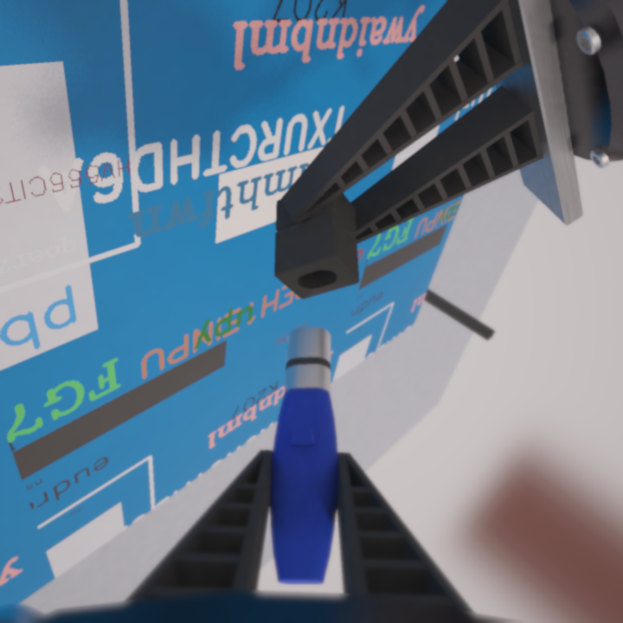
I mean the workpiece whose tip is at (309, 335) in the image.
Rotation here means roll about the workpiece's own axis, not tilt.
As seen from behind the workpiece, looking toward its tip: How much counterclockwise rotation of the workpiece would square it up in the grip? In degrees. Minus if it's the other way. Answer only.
-8.8
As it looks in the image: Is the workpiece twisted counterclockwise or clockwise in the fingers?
Counterclockwise
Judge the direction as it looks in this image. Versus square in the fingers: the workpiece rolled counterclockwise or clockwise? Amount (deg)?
8.8° counterclockwise
